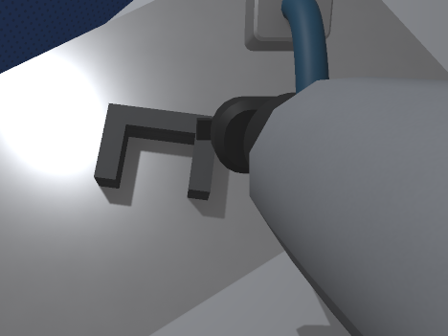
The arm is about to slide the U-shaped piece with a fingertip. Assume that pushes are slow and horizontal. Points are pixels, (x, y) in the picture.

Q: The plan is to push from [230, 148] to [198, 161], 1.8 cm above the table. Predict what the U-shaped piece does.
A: It slides, and turns clockwise by about 10° (seen from above).
